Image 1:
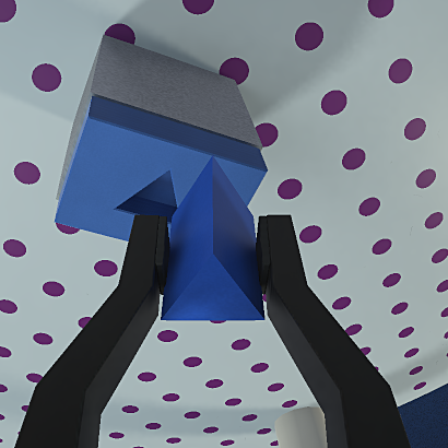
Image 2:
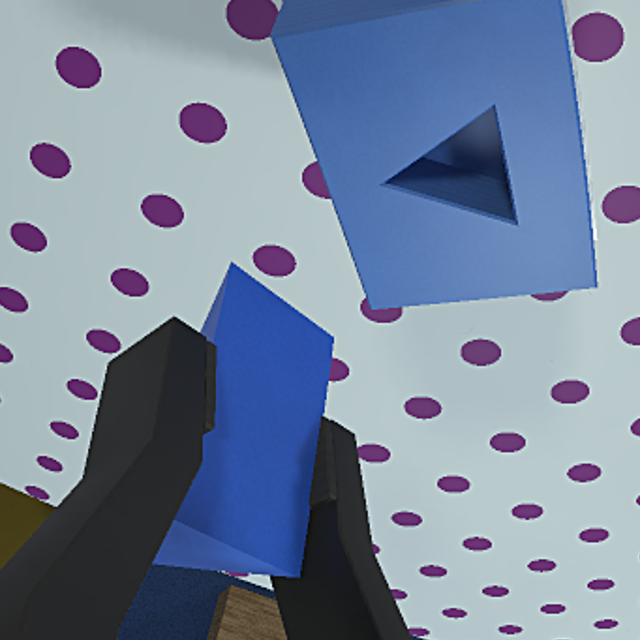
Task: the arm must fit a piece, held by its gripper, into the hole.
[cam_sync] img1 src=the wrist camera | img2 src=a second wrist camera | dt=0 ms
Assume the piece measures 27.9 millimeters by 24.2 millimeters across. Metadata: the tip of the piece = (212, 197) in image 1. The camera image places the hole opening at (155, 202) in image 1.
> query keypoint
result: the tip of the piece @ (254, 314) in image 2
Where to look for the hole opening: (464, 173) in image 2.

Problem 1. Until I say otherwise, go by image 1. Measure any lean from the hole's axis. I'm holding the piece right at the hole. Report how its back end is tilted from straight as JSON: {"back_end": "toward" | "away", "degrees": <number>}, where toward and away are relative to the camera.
{"back_end": "toward", "degrees": 4}
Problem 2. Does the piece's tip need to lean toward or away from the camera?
It needs to lean toward the camera.
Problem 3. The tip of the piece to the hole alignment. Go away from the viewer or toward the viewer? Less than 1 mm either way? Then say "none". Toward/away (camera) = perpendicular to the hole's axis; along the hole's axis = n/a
away
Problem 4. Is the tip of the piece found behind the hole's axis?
no
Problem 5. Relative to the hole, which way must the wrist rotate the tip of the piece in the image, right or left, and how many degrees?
Left, 7 degrees
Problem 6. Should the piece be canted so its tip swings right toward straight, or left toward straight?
Left
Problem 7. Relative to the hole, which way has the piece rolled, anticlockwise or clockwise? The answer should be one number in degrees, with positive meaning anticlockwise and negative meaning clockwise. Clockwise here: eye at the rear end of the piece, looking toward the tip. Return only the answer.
+23
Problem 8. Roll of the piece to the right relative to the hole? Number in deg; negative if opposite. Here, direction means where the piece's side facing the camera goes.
-23
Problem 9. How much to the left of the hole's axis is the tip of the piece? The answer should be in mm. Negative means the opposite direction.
-21.8
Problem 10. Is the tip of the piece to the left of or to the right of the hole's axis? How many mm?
21.8 mm right
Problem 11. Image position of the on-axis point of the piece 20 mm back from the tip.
(212, 234)
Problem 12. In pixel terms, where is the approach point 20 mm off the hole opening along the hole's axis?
(157, 232)
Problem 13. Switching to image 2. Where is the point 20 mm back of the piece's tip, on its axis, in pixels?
(235, 407)
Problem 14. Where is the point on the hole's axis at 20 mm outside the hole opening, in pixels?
(461, 236)
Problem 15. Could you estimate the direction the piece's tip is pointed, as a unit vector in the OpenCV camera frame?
[0.18, -0.76, 0.62]
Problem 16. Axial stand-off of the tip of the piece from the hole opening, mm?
41.2 mm
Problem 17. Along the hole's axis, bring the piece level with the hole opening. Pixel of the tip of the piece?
(292, 177)
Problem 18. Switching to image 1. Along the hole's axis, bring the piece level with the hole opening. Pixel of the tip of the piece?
(199, 135)
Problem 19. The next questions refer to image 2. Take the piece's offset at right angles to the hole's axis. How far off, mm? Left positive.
36.9 mm
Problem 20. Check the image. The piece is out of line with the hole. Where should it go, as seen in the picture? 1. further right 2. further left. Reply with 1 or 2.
1
